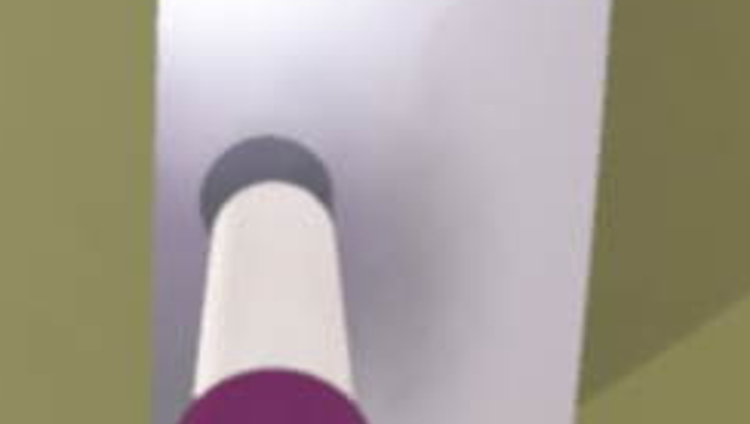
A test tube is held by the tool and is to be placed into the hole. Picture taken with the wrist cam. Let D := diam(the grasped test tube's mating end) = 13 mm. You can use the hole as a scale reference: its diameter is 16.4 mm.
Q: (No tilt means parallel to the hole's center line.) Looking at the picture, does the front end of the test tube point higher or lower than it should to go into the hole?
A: higher
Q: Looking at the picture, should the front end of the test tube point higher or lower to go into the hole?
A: lower
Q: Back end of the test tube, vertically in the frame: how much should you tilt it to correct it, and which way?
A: 4°, up
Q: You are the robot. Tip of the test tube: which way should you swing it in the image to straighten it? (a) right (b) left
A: b
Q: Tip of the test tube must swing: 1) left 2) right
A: 1
